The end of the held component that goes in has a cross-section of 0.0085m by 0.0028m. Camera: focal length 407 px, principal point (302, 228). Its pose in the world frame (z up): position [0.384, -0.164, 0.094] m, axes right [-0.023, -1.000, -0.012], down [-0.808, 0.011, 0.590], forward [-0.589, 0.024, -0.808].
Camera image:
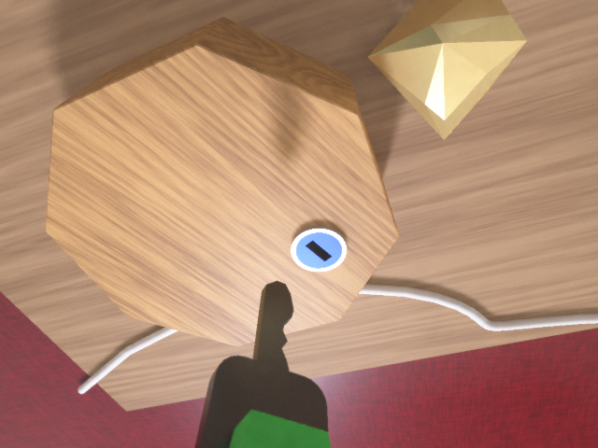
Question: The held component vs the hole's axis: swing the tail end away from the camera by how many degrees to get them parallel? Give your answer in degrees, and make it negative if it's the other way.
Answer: 0
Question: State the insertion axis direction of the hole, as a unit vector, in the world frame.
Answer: [0.00, 0.00, -1.00]
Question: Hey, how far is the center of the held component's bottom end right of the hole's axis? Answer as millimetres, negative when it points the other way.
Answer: -11.2
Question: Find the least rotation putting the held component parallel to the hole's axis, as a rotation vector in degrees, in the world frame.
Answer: [0, 0, 0]
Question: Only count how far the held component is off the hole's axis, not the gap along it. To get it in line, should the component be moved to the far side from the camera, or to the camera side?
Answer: To the far side from the camera, 3.2 mm.
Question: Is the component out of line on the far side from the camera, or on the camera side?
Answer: On the camera side, 3.2 mm.
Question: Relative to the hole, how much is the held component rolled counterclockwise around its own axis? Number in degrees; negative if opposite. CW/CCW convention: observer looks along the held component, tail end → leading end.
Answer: 17
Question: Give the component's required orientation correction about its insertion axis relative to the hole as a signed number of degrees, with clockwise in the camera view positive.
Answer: 17°
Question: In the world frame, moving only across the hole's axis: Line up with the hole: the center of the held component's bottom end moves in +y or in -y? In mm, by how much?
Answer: 11.0 mm -y
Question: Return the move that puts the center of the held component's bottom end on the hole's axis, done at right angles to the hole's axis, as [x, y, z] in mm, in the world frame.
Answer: [-3.7, -11.0, 0.0]
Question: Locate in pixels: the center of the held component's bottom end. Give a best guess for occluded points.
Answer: (279, 285)
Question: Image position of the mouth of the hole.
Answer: (318, 251)
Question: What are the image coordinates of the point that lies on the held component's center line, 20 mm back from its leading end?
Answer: (274, 346)
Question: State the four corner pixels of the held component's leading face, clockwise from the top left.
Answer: (277, 280), (285, 283), (281, 290), (272, 287)
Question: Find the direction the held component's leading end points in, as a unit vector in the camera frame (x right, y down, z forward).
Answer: [0.01, -0.59, 0.81]
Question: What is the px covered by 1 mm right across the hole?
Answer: 3.2
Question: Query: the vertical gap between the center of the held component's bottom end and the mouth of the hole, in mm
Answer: 19.0
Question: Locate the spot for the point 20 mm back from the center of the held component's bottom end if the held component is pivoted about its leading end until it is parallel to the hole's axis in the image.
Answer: (274, 346)
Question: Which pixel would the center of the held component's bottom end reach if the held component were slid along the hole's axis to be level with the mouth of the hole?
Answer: (282, 242)
